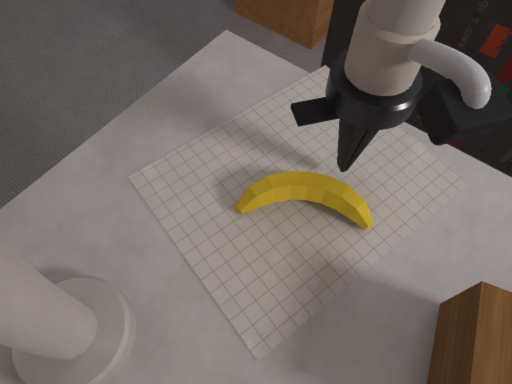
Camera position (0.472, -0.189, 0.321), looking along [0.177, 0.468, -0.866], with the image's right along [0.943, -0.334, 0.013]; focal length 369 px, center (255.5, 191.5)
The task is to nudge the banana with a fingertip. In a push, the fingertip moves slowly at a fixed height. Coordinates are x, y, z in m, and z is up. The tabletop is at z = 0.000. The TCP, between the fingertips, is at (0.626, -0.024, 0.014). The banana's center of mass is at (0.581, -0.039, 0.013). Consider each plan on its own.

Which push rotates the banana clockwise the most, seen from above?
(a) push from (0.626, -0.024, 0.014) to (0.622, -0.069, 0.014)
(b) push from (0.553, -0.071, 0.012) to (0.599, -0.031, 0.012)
(a)

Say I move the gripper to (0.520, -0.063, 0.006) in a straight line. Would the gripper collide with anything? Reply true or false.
true

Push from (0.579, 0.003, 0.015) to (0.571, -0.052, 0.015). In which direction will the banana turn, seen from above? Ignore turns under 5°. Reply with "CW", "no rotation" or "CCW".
CCW
